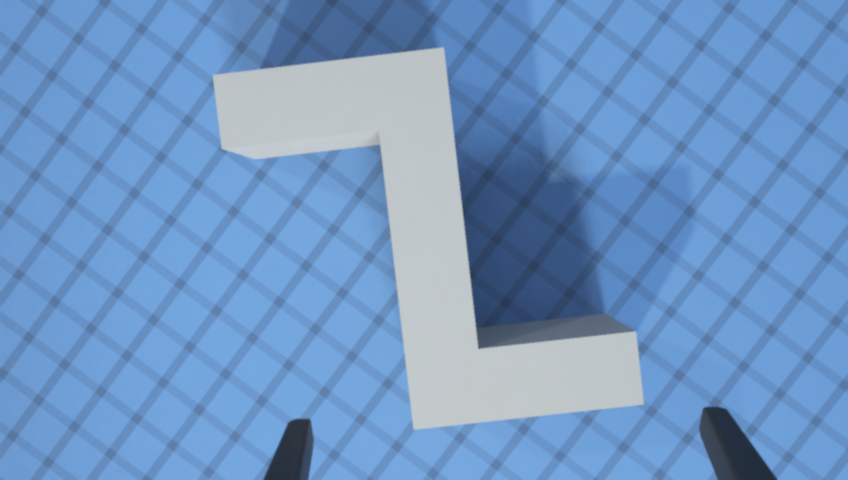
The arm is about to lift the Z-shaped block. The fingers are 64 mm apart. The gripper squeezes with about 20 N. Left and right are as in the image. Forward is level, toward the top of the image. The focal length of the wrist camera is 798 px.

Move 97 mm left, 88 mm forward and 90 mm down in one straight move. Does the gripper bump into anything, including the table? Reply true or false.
true

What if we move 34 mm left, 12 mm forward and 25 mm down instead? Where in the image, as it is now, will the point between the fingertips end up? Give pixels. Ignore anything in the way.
(323, 330)

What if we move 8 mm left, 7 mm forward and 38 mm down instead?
(450, 343)

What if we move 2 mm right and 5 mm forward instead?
(520, 396)

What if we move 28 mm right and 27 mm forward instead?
(675, 261)

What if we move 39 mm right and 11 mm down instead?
(722, 409)
